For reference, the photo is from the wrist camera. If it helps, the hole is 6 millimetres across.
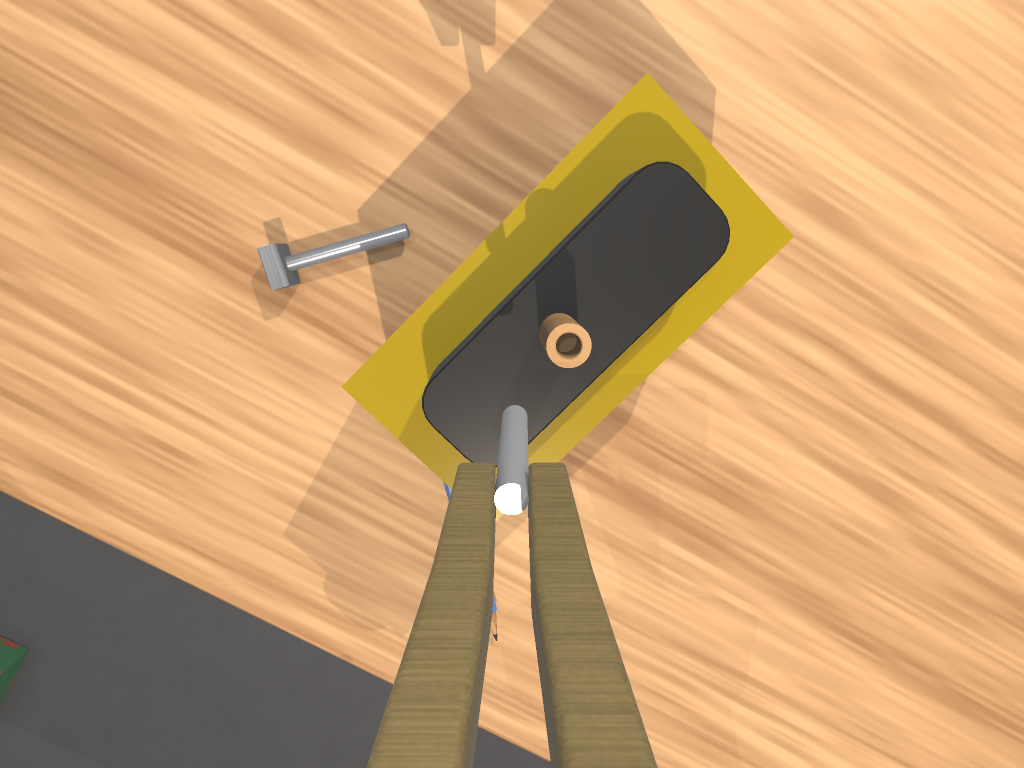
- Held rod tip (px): [514, 417]
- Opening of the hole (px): [568, 345]
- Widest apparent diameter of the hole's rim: 26 px
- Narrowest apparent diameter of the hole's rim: 25 px
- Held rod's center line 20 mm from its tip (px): [513, 447]
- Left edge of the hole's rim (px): [555, 345]

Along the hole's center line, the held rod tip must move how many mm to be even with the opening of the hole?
Unclear from nearly end-on: roughly 5 to 22 mm. A look from the side would help.
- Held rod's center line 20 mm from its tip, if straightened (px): [517, 441]
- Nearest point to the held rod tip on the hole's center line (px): [572, 350]
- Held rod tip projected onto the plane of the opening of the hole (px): [514, 409]

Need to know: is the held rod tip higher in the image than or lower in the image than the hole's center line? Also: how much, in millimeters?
15.0 mm lower

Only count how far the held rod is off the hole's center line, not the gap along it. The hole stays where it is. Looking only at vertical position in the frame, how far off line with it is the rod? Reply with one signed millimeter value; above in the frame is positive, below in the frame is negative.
-15.0 mm

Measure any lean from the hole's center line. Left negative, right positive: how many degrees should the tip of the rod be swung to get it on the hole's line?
-2.3°

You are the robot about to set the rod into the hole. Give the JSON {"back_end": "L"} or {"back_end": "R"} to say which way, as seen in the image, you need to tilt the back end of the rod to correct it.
{"back_end": "R"}

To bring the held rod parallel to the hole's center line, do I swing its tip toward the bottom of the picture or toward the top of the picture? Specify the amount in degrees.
3.8 deg down

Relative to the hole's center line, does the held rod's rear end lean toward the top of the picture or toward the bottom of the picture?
Down
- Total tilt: 4.4 deg
